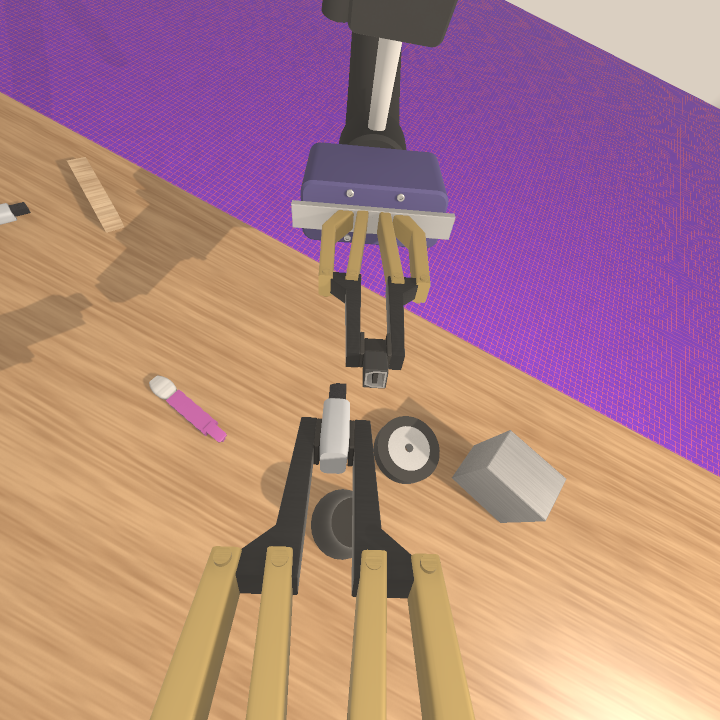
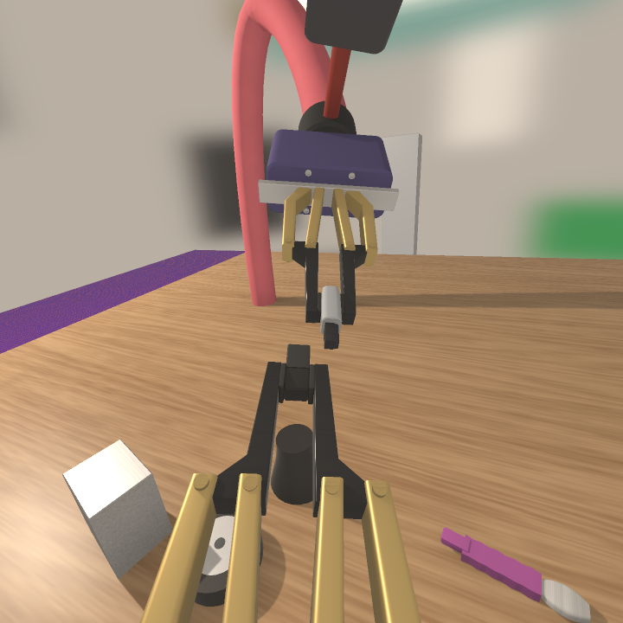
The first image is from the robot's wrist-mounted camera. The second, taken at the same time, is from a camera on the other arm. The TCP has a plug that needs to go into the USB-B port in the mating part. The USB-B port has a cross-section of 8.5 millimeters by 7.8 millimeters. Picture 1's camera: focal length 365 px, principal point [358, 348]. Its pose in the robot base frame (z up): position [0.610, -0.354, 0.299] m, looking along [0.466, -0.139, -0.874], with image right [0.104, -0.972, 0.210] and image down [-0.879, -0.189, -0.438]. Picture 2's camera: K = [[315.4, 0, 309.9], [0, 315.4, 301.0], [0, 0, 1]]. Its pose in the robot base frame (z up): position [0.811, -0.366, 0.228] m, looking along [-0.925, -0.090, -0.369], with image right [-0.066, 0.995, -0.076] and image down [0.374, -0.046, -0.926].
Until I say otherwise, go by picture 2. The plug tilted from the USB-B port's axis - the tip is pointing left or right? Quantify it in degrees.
0°
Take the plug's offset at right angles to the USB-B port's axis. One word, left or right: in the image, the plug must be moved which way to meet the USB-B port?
left
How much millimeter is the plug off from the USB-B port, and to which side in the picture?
17 mm to the right
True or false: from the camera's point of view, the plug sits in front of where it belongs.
False
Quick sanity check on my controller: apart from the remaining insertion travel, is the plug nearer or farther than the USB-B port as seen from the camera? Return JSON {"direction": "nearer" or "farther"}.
{"direction": "farther"}
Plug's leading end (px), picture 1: [337, 389]
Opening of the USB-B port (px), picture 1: [375, 379]
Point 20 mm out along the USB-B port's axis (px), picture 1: [376, 413]
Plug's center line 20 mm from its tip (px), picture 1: [335, 424]
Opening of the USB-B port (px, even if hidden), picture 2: [298, 351]
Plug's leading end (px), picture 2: [331, 345]
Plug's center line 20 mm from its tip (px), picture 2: [330, 316]
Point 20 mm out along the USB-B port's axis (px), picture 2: [300, 320]
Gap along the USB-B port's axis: 6 mm
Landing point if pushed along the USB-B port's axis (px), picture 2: [332, 354]
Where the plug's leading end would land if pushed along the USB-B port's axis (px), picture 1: [338, 379]
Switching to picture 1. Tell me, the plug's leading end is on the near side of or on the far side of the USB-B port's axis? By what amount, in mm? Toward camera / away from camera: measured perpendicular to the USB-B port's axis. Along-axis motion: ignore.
0 mm
